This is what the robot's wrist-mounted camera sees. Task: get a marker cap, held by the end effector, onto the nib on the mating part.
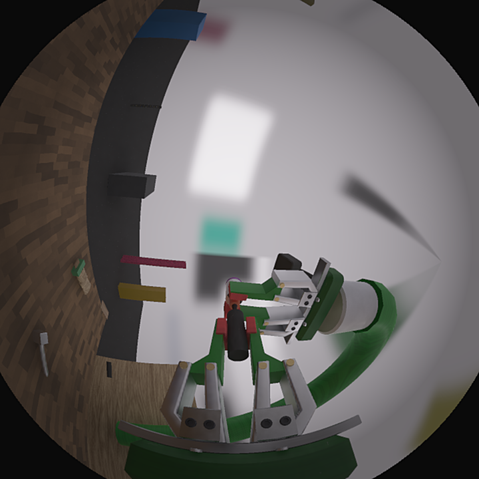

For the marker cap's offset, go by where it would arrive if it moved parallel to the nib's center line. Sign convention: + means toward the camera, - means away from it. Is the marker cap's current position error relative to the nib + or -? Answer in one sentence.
The error is +.

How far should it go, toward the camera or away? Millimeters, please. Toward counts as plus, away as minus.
-5.4 mm

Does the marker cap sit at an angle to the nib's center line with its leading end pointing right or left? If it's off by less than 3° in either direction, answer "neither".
neither
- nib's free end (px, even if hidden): (234, 310)
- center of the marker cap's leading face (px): (235, 315)
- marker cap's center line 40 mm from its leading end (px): (238, 353)
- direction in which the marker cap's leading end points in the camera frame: [-0.07, -0.25, 0.97]
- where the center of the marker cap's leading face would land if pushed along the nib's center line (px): (234, 306)
